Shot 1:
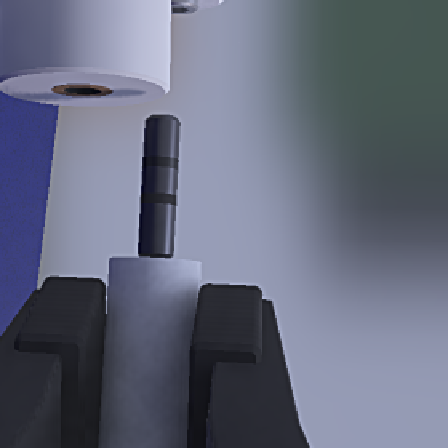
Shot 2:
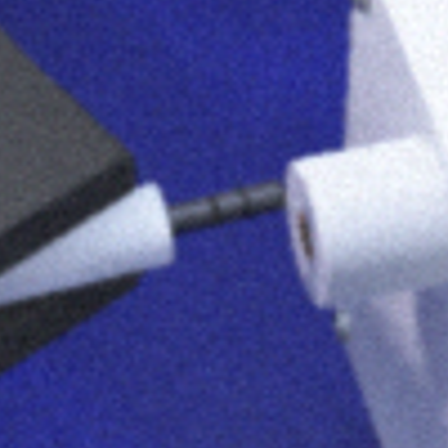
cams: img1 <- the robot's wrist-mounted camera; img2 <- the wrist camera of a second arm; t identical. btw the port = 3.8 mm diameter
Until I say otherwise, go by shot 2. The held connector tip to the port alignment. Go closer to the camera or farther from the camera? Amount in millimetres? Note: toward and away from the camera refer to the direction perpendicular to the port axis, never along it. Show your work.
Shot 2: leading end at [284, 193], port at [305, 236]
Shot 1: leading end at [162, 116], port at [82, 90]
Let g be the gap along the axis, d the offset away from shot 2's camera, and s the offset downward in shot 2
s ≈ -5.1 mm
In shot 2 it looks 1.3 mm out along the axis: 0.98 g + 0.19 d = 1.3
In shot 1 it looks 7.9 mm across the axis (right is positive): -0.85 d - 0.52 s = 7.9
Solving: g = 2.5 mm, d = -6.2 mm
Answer: farther, 6.2 mm

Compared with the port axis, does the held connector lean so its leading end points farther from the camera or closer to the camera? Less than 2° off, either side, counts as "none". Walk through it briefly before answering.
If it were straight, the held connector would be seen about 79° from end-on
It's seen about 80° from end-on
Its rear end leans 80 - 79 = 1° farther from the camera, so its leading end points closer to the camera
Answer: none

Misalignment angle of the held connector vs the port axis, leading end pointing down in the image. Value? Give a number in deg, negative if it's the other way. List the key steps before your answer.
Leading end at [284, 193]
20 mm back along its center line: [110, 236]
If it were straight, that would be at [110, 230]
The difference has a component of 5.6 px down in the image
At about 9.07 px/mm, that's 5.6 / 9.07 = 0.6 mm
Its rear end leans asin(0.6 / 20) = 2° that way, so its leading end points up in the image
Answer: -2

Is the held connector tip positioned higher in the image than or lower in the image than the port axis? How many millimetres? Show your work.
Leading end at [284, 193], port at [305, 236]
Gap along the axis ≈ 2.6 mm
Pushed straight in, it lands at [306, 189]
Its miss has a component of 45.9 px up in the image
Scale that way ≈ 8.91 px/mm
Offset = 45.9 / 8.91 = 5.2 mm
Answer: higher, 5.2 mm
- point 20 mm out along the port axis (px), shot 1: [75, 295]
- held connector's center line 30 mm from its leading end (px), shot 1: [146, 432]
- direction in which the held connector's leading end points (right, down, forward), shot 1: [0.05, -0.98, 0.18]
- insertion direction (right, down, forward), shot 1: [0.02, -0.98, 0.19]
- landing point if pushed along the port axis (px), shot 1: [163, 90]

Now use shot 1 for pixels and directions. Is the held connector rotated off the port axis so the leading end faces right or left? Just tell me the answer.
right

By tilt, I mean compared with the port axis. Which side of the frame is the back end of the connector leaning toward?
Left
